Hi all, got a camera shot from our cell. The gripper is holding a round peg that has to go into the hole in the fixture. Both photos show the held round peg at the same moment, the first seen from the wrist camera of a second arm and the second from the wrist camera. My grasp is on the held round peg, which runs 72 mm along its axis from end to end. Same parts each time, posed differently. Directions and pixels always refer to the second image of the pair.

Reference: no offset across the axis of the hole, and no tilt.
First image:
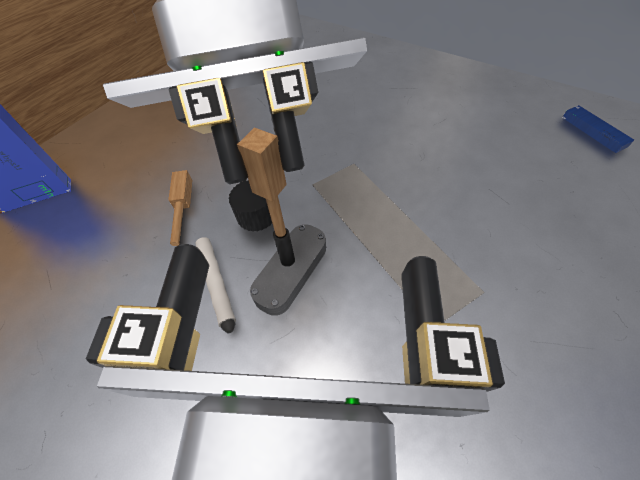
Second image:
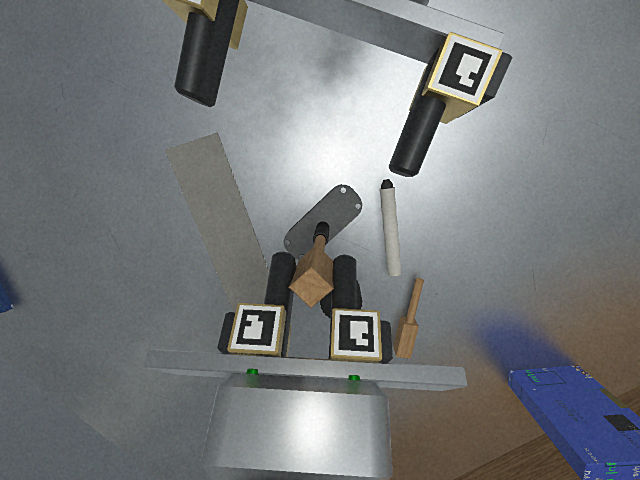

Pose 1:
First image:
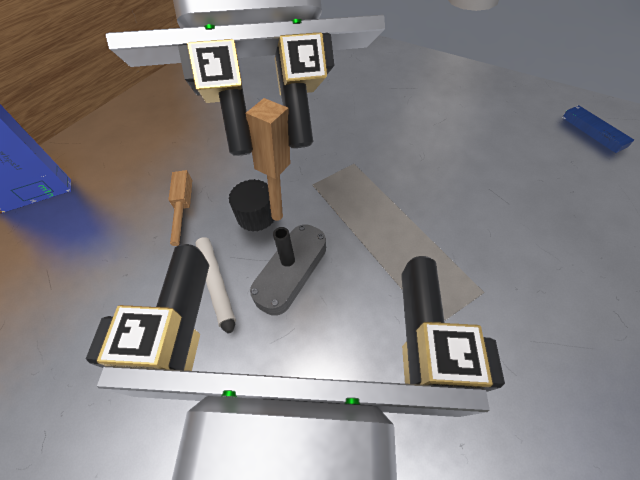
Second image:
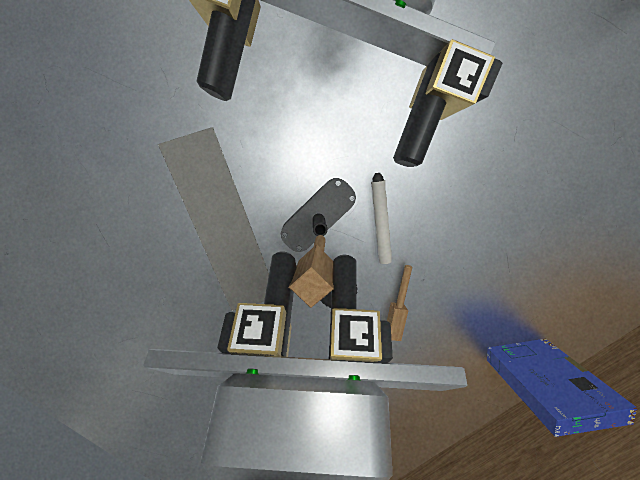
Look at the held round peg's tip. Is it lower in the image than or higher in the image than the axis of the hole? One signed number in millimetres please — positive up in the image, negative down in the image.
-4

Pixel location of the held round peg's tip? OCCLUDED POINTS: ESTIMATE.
[320, 239]

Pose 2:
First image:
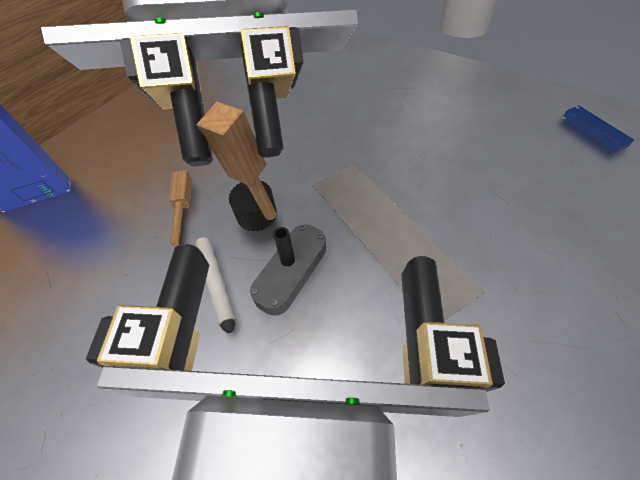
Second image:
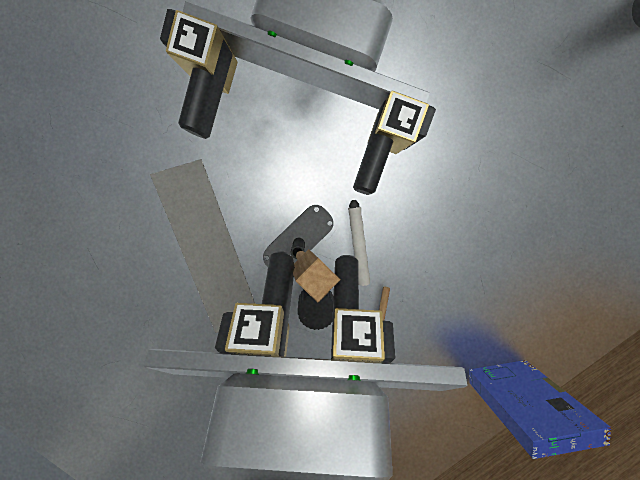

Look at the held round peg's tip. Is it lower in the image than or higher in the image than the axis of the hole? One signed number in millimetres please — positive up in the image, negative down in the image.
3

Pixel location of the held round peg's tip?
[301, 255]
